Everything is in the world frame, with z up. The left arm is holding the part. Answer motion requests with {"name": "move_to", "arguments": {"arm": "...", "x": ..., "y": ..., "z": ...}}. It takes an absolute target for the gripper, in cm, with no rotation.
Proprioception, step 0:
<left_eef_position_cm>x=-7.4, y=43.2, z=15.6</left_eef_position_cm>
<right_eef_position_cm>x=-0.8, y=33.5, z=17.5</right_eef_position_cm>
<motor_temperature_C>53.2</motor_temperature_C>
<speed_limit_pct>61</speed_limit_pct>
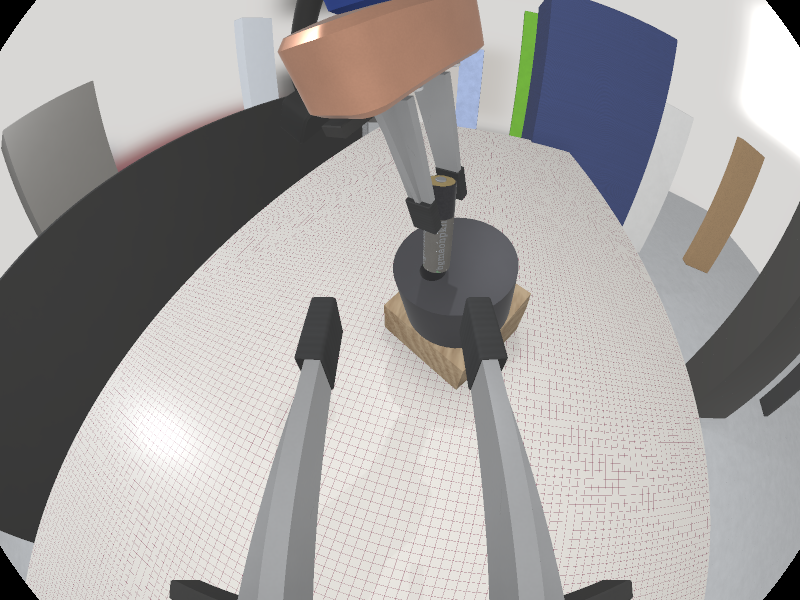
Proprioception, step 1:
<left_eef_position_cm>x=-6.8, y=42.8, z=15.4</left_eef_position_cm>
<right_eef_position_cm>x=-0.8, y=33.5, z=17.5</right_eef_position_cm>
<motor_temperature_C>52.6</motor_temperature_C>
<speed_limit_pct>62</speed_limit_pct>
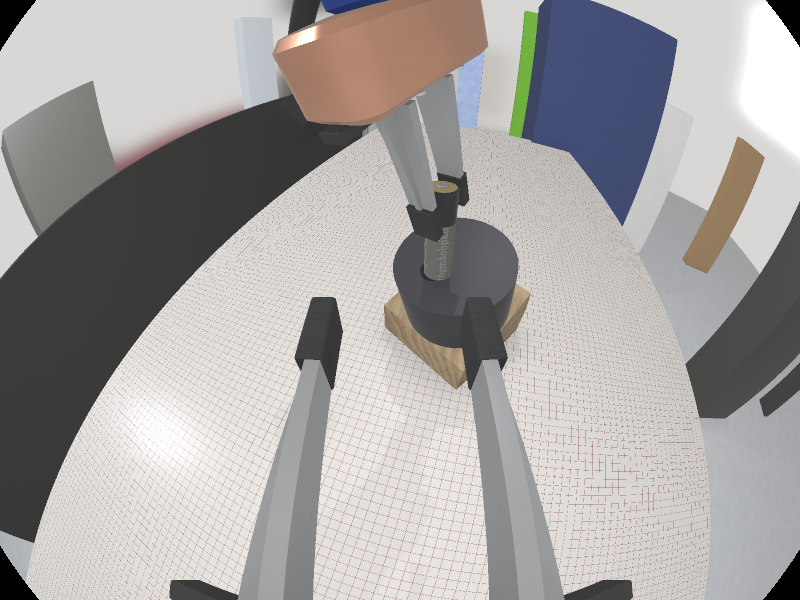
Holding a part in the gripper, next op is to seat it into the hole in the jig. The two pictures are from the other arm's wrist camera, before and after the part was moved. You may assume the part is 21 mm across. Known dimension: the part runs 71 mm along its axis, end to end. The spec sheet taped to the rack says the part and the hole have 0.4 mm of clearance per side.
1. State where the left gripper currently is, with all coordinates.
x=-6.8, y=42.8, z=15.4
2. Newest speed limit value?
62%
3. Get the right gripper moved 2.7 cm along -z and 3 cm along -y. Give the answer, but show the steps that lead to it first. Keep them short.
Now at x=-0.8, y=33.5, z=17.5
Move by x=0.0, y=-3.0, z=-2.7
x: -0.8 + 0.0 = -0.8
y: 33.5 - 3.0 = 30.5
z: 17.5 - 2.7 = 14.8
Final answer: {"name": "move_to", "arguments": {"arm": "right", "x": -0.8, "y": 30.5, "z": 14.8}}
